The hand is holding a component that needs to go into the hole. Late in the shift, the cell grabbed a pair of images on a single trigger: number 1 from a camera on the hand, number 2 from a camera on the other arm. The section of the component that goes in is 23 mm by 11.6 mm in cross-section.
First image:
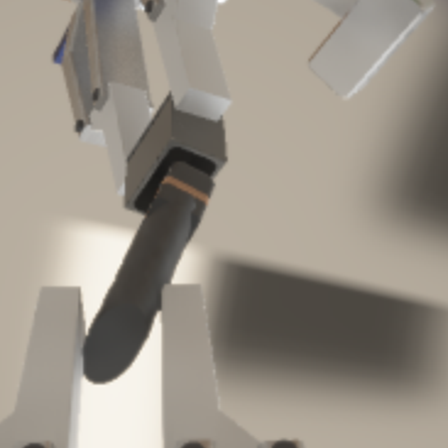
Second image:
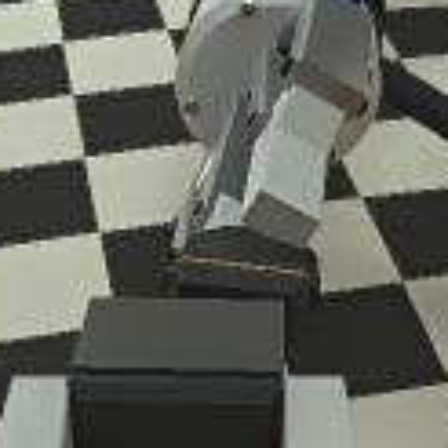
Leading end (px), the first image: [181, 195]
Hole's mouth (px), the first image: [173, 186]
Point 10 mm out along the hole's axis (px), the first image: [174, 211]
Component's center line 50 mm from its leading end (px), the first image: [122, 323]
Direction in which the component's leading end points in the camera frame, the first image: [0.28, -0.64, 0.71]
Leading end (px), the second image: [234, 316]
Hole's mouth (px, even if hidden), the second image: [187, 346]
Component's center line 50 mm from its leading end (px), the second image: [250, 257]
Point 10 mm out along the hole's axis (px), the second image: [192, 311]
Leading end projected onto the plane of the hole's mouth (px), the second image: [231, 355]
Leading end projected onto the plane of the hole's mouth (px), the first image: [180, 167]

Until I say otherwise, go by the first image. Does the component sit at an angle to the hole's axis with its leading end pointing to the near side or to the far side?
Far side

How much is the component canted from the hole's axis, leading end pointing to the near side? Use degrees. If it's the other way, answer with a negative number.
-10

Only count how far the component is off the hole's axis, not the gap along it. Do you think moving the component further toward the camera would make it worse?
Yes

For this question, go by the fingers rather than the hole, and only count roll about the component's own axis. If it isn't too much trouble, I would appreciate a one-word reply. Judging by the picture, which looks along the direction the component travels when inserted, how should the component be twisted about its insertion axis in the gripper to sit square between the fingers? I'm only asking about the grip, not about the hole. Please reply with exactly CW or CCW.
CCW

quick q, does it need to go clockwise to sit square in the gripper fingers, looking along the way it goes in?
no

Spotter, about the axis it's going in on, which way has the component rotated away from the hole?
Counterclockwise

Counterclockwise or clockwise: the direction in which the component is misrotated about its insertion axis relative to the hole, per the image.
counterclockwise

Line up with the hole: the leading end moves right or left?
Left

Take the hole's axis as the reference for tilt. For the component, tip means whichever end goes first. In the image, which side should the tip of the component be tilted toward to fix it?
Left
